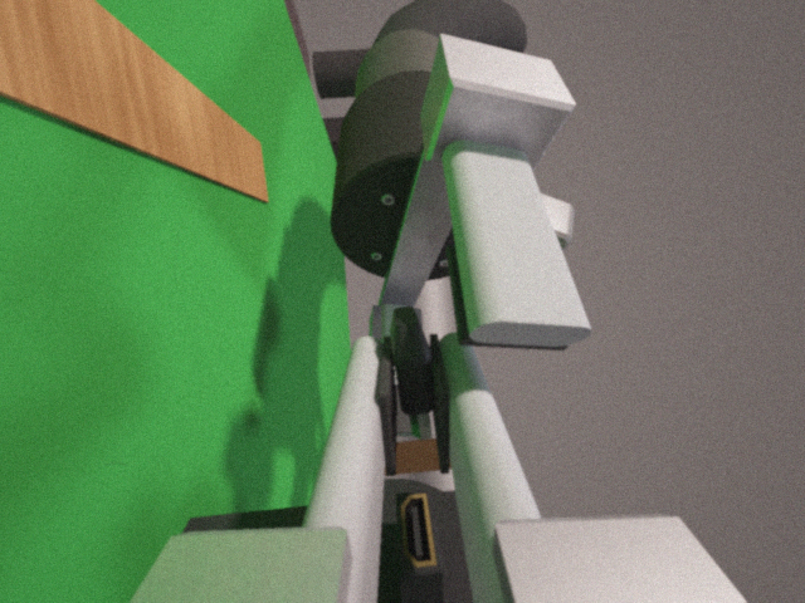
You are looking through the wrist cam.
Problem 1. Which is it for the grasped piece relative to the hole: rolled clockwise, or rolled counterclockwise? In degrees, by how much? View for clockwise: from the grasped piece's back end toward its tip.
Counterclockwise, 2 deg
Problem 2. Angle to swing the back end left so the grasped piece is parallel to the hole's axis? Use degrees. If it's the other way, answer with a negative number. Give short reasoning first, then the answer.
Tip at (418, 421)
20 mm back along its center line: (409, 350)
If it were straight, that would be at (415, 353)
The difference has a component of 5.7 px left
At about 4.31 px/mm, that's 5.7 / 4.31 = 1.3 mm
Its back end leans asin(1.3 / 20) = 4° that way, so its tip points right
Answer: -4
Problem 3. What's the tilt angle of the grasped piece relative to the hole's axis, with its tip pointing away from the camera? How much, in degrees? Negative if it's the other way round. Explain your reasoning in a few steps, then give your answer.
Tip at (418, 421)
20 mm back along its center line: (409, 350)
If it were straight, that would be at (415, 353)
The difference has a component of 4.1 px farther from the camera
At about 2.3 px/mm, that's 4.1 / 2.3 = 1.8 mm
Its back end leans asin(1.8 / 20) = 5° that way, so its tip points closer to the camera
Answer: -5
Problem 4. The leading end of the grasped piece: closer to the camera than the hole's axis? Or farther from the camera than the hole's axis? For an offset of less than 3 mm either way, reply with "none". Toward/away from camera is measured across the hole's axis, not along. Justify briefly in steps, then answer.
Tip at (418, 421), hole at (416, 527)
Gap along the axis ≈ 20.2 mm
Pushed straight in, it lands at (421, 477)
Its miss has a component of 49.5 px farther from the camera
Scale that way ≈ 3.74 px/mm
Offset = 49.5 / 3.74 = 13.2 mm
Answer: Farther
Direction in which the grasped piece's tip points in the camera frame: [0.12, 0.95, 0.30]
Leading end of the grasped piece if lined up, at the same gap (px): (412, 466)
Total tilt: 6 deg
